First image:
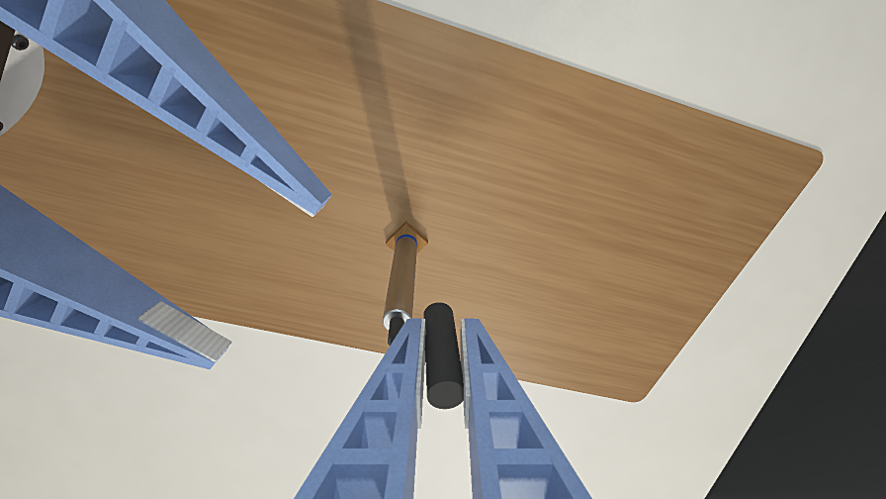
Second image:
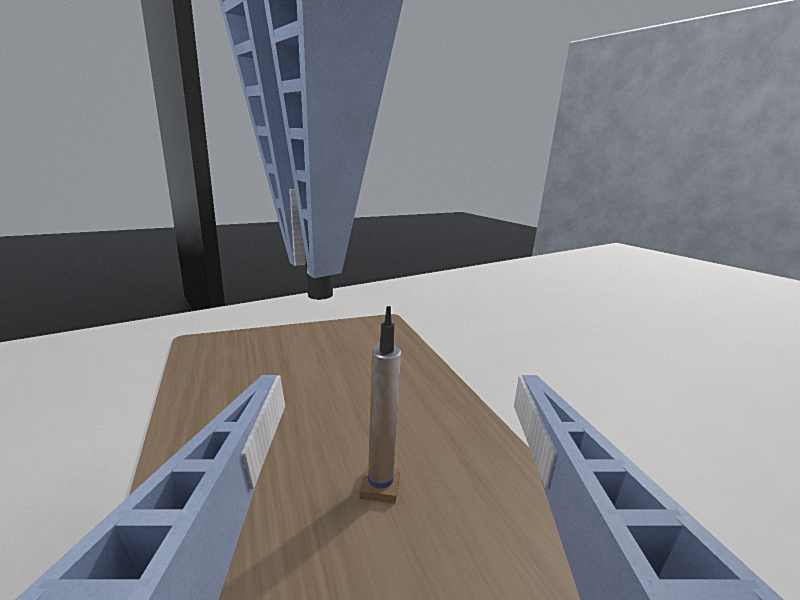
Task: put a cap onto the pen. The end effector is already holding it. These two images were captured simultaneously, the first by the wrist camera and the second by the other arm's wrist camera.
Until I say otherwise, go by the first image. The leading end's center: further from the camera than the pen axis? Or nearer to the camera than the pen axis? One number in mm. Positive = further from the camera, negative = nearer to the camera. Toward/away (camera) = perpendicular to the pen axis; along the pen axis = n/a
-25

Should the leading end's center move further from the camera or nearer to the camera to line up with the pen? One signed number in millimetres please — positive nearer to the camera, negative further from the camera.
-25

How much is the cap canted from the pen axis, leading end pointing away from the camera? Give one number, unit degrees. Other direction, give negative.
1

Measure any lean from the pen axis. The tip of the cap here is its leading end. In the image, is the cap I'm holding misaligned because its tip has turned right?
No

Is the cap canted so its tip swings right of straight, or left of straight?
Left

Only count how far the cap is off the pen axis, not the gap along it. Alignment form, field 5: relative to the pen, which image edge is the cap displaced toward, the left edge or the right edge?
Right edge

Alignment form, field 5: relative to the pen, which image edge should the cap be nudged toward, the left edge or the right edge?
Left edge

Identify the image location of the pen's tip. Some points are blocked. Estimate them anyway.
[392, 357]

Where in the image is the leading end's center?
[438, 314]

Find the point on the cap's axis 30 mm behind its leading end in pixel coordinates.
[444, 377]

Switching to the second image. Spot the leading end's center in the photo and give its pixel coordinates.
[320, 296]

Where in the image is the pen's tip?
[388, 306]

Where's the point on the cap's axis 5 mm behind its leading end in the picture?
[319, 284]

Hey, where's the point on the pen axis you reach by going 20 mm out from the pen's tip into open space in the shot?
[390, 261]

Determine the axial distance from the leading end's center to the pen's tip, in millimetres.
3 mm

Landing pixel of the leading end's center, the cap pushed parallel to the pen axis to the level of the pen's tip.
[320, 303]

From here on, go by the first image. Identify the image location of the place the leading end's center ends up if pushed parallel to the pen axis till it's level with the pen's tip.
[438, 308]

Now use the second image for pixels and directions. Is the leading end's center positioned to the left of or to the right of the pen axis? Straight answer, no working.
Left
